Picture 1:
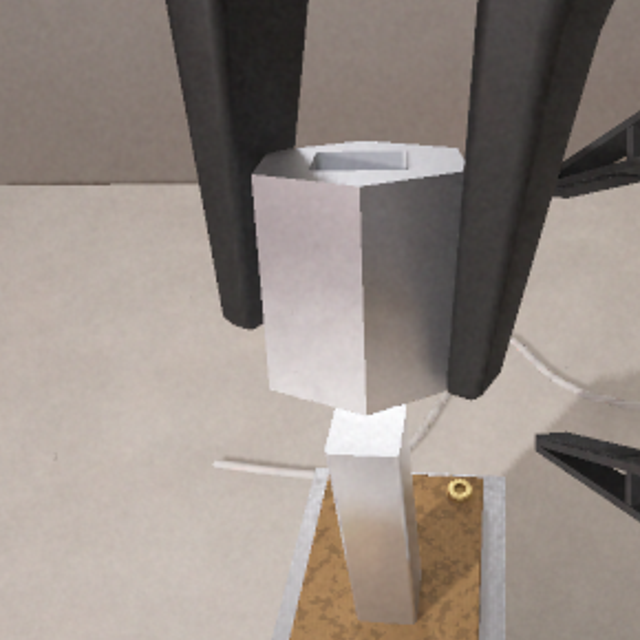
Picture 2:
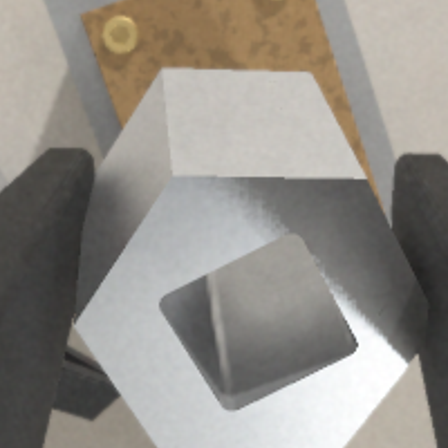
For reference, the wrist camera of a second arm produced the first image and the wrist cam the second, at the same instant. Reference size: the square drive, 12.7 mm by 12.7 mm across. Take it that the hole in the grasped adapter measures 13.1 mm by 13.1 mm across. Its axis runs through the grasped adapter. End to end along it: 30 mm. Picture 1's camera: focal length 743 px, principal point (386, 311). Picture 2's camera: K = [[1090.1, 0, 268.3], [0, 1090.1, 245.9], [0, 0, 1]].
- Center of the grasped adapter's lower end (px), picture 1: (367, 364)
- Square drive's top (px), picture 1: (366, 427)
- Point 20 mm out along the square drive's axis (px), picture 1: (354, 338)
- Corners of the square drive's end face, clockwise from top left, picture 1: (337, 400), (406, 403), (398, 457), (323, 453)
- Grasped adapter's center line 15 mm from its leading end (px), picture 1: (364, 267)
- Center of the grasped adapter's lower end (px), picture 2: (230, 189)
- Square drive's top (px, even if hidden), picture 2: (271, 214)
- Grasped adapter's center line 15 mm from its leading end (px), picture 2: (243, 248)
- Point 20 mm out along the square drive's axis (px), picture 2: (282, 242)
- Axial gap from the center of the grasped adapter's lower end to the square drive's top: 21.7 mm
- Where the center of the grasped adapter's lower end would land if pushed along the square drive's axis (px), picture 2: (226, 167)
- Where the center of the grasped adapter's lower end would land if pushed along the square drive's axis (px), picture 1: (380, 462)

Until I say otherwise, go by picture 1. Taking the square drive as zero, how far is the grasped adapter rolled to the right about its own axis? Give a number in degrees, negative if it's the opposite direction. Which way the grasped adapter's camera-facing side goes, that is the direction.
9

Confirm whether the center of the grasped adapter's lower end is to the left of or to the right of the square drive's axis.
Right

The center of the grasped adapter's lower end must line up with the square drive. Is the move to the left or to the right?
Left

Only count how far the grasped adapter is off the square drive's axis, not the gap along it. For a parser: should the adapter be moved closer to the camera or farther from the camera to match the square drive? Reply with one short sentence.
It should be moved farther from the camera.

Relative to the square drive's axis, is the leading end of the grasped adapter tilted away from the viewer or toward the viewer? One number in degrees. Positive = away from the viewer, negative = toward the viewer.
-14

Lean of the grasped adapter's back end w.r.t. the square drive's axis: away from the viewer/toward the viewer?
Away

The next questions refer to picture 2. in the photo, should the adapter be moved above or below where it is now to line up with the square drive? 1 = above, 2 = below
2
